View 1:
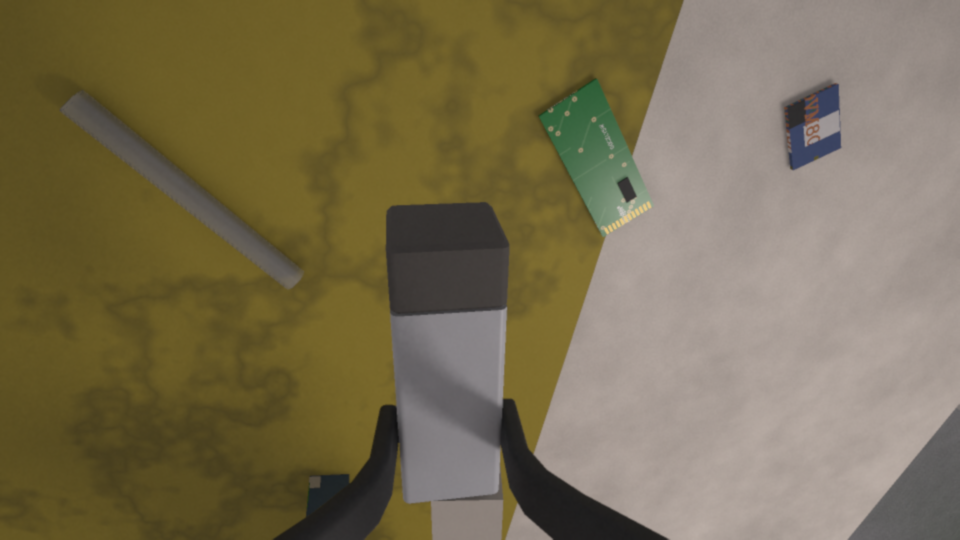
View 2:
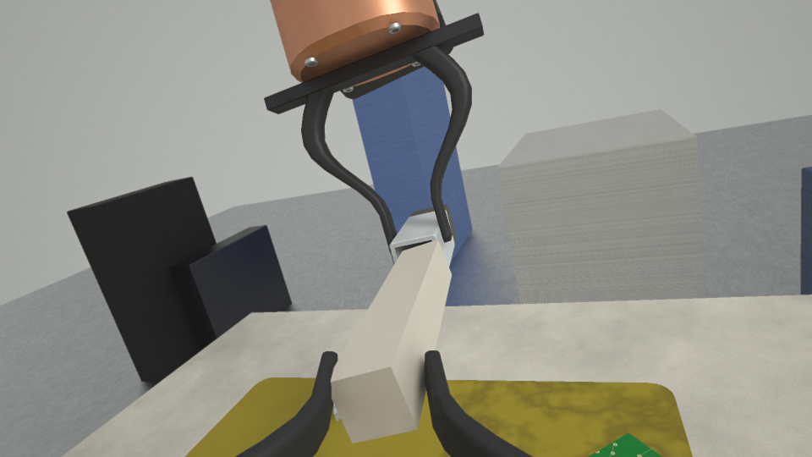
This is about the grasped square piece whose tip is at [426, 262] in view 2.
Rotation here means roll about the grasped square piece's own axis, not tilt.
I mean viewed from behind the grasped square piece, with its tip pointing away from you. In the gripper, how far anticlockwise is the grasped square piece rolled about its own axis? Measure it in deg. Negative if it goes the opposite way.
22.5
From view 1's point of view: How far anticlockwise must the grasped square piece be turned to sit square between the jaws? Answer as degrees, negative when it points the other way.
22.5
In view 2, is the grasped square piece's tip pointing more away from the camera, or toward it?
Away
